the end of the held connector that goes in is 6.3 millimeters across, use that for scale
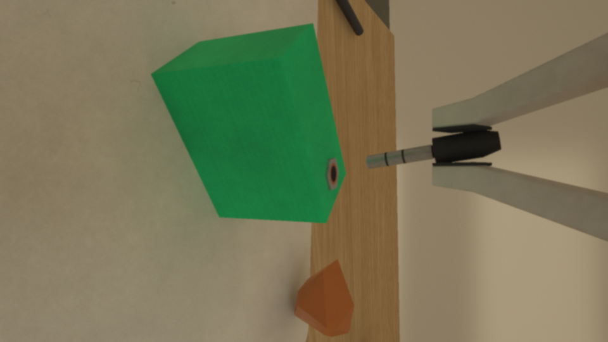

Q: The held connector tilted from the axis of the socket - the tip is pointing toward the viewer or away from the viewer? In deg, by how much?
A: away, 1 degree
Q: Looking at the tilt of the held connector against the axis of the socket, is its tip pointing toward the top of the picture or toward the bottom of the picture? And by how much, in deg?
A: down, 9 degrees
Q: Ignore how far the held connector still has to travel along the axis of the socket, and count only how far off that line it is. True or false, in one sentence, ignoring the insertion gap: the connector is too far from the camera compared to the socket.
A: True, it is too far from the camera.
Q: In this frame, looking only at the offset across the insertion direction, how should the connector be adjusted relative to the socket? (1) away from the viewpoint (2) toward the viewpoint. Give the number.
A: 2
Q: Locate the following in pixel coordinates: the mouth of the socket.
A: (333, 173)
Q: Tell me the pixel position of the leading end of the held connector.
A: (367, 162)
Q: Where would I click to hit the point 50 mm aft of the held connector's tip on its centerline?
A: (485, 142)
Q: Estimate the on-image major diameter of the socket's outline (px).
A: 17 px
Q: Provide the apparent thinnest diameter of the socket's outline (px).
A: 5 px
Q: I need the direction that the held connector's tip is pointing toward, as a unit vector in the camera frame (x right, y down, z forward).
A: [-0.90, 0.15, 0.40]
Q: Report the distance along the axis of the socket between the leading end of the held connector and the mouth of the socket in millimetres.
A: 6.5 mm
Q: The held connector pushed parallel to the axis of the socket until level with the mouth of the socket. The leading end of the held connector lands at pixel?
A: (353, 162)
